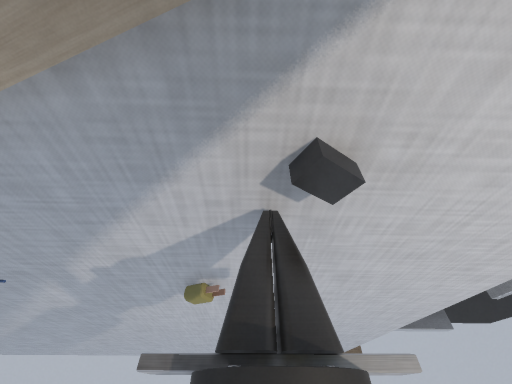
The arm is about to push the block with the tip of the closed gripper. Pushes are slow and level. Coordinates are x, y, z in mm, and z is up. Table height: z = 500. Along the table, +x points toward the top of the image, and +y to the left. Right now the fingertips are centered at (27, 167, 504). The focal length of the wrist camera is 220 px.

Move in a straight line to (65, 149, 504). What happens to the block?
It slides, and turns clockwise by about 25° (seen from above).

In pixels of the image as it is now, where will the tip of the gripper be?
(305, 173)
